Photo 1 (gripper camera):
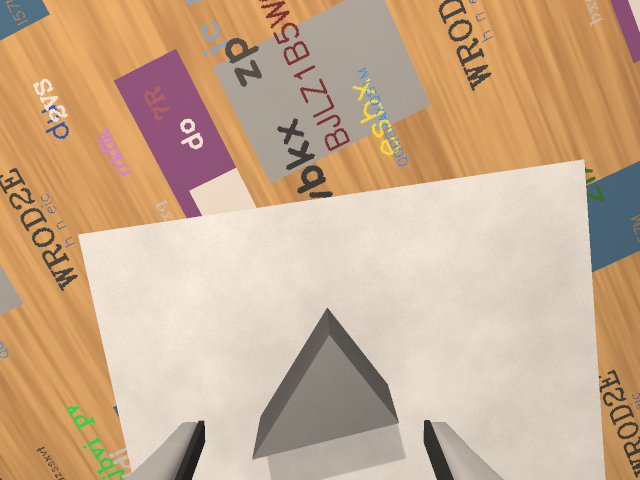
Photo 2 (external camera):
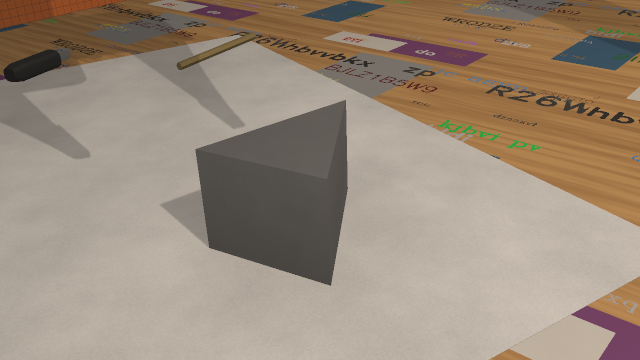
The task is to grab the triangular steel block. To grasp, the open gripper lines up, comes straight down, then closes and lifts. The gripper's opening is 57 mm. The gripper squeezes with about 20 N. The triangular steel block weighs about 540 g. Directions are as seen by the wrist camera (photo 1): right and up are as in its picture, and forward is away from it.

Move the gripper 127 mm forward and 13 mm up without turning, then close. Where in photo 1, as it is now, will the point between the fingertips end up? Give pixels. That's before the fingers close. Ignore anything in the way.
[317, 316]

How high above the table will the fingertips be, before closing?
14 mm

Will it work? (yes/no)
no

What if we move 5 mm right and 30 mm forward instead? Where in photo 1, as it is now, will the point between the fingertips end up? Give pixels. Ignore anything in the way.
[330, 399]

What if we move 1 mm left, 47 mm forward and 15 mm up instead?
[313, 341]

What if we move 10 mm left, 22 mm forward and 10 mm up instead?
[281, 373]

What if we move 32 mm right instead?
[435, 430]
